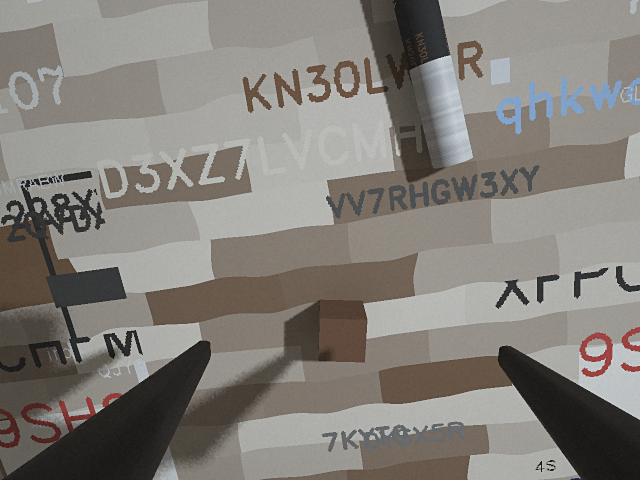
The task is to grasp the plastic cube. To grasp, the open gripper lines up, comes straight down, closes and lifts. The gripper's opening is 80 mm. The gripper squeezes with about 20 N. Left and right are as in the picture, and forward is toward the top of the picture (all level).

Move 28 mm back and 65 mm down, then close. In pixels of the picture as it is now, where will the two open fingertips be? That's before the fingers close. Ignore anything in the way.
(255, 331) and (430, 334)

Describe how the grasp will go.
It's held firmly, and lifts cleanly.

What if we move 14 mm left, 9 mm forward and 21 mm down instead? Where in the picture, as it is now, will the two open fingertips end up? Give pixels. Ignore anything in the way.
(183, 290) and (429, 294)

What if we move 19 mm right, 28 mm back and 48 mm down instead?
(292, 349) and (484, 352)

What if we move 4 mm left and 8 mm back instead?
(199, 373) and (481, 378)

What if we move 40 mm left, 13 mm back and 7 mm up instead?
(58, 405) and (356, 411)

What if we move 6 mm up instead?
(204, 361) and (509, 366)

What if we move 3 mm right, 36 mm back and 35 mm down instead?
(250, 387) and (456, 390)
